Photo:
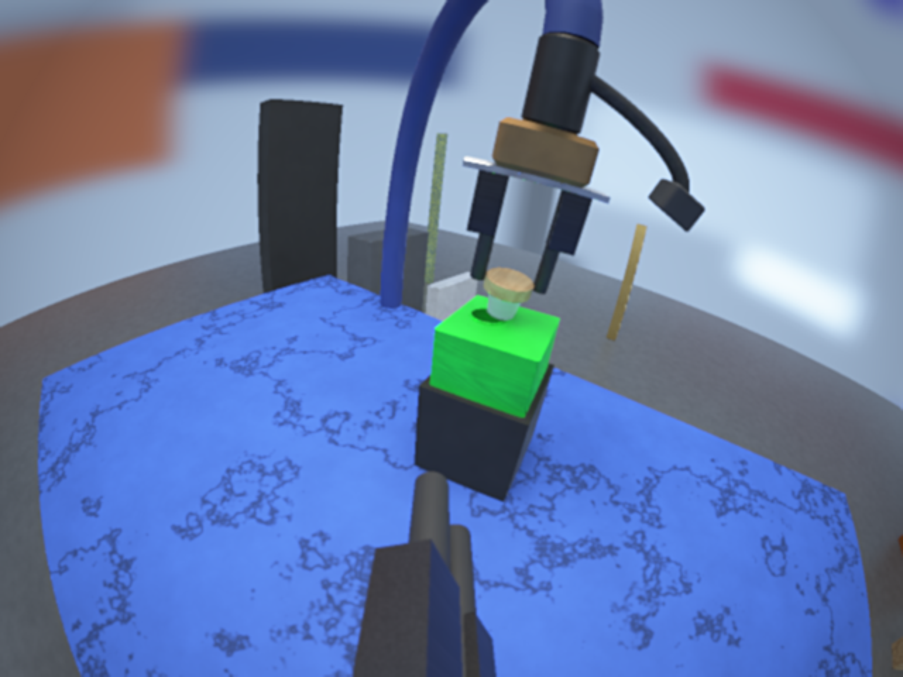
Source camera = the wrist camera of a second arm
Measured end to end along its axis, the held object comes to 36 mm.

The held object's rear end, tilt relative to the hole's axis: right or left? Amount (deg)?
Right, 5°
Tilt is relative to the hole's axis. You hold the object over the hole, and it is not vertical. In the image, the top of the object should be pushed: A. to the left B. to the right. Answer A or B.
A
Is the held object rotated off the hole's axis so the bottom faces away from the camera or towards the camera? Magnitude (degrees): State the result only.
Away, 7°
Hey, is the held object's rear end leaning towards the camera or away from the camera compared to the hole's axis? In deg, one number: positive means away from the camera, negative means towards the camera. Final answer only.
-7
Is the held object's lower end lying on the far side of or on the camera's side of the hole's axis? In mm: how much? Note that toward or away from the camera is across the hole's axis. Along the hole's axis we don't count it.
Can't tell exactly from this view: somewhere between 1.0 mm to the camera's side and 13.0 mm to the far side. I'd look again from closer, or from another side.
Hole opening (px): (488,315)
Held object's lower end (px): (500,312)
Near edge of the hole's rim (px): (486,322)
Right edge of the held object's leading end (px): (513,315)
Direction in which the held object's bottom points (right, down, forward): [-0.17, 0.80, 0.57]
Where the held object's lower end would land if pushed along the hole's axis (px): (500,314)
